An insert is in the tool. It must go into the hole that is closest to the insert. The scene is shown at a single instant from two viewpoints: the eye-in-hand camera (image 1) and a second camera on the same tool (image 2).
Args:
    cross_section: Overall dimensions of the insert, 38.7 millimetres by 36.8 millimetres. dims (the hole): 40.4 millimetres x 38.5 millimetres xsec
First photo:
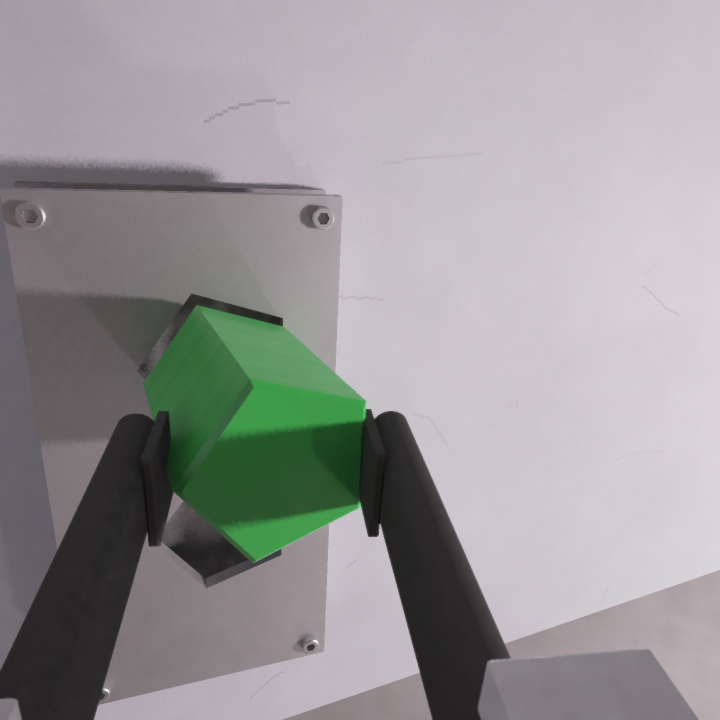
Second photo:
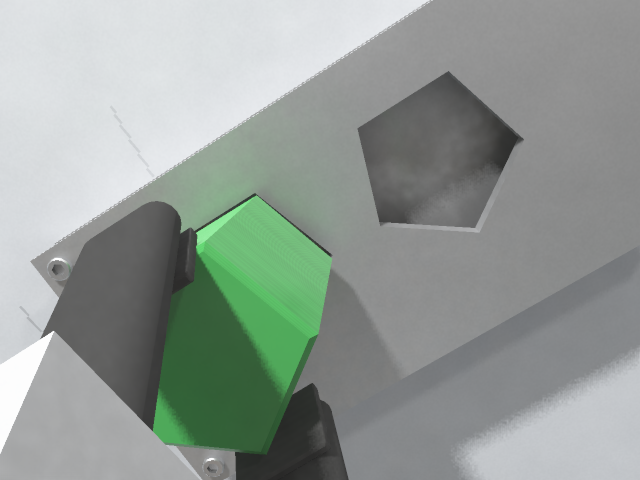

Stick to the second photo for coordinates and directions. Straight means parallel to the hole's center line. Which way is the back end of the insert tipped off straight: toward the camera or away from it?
The back end is tipped toward the camera.
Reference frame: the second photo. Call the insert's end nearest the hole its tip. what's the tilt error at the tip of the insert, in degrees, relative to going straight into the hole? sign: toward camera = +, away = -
-2.3°
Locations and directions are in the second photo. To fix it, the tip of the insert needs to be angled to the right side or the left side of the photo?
It needs to be angled to the left side.
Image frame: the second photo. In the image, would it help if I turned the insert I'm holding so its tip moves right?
No
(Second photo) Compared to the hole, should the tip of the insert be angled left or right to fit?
Left.
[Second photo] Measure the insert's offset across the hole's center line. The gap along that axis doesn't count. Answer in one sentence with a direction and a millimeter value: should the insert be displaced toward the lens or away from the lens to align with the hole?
It should be displaced 1.1 mm away from the lens.
